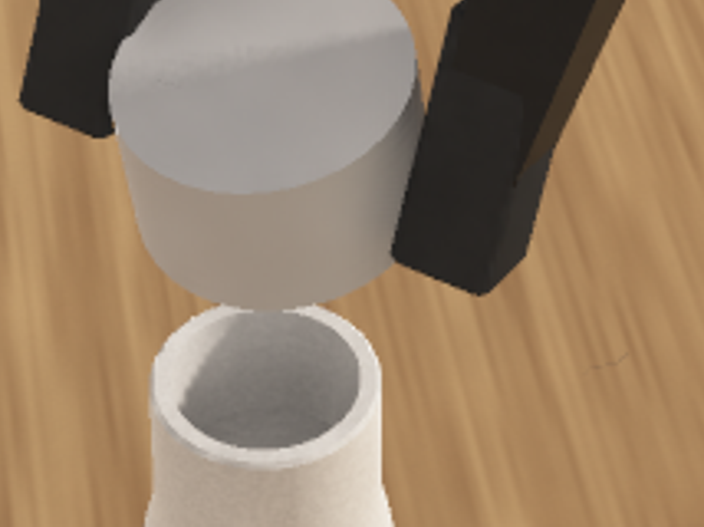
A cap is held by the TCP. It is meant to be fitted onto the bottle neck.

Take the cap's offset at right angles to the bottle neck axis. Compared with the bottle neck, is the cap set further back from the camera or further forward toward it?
Further forward

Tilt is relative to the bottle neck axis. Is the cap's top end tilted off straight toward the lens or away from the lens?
Toward the lens, 7 degrees.

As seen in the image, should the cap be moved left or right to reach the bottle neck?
Left

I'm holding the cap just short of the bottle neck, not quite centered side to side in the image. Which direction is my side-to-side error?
Rightward.

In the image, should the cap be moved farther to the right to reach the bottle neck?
No

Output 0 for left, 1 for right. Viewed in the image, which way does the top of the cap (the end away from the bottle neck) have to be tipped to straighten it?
1

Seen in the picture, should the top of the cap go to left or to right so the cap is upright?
right

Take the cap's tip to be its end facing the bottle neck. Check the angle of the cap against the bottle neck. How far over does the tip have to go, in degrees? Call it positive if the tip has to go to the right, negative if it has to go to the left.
-7°
